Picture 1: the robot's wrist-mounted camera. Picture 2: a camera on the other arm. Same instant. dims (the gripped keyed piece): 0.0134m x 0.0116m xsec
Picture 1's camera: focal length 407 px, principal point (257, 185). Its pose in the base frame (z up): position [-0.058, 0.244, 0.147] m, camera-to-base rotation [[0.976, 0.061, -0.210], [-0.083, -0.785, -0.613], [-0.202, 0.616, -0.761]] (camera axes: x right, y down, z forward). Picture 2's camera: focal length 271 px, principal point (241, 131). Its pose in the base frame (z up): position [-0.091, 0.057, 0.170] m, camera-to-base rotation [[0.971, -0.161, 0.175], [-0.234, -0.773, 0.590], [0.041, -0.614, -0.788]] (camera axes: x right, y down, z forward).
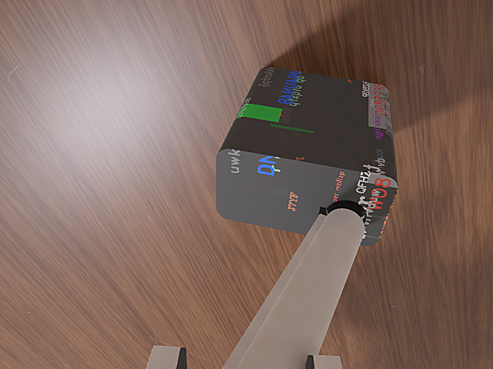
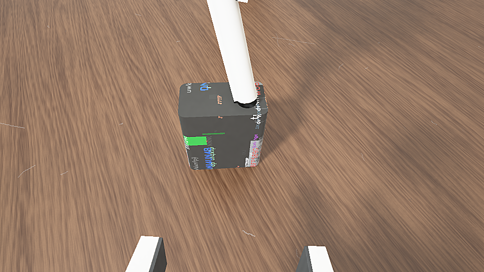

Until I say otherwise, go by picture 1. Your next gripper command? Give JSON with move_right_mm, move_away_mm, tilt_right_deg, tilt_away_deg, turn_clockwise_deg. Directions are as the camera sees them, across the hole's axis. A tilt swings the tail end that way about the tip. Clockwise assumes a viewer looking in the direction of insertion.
{"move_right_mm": 0.2, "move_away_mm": -1.1, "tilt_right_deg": 11, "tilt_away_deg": 15, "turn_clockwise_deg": -1}

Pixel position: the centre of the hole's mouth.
(345, 215)

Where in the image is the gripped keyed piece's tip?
(344, 226)

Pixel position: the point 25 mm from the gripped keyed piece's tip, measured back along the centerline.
(321, 274)

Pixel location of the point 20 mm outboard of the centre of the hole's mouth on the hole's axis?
(342, 268)

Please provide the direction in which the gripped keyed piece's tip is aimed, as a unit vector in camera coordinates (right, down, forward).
[0.40, -0.37, 0.84]

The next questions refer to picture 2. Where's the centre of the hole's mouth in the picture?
(246, 100)

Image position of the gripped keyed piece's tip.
(247, 98)

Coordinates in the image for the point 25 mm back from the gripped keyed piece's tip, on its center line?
(238, 57)

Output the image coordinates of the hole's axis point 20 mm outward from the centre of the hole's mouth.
(249, 73)

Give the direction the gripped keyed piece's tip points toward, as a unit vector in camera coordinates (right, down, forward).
[0.21, 0.75, 0.63]

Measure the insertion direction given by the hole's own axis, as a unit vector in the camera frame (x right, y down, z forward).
[-0.04, 0.61, 0.79]

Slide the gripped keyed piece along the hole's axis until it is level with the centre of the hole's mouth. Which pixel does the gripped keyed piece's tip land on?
(247, 102)

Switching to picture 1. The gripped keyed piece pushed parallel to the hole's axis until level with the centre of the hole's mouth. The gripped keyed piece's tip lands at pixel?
(344, 218)
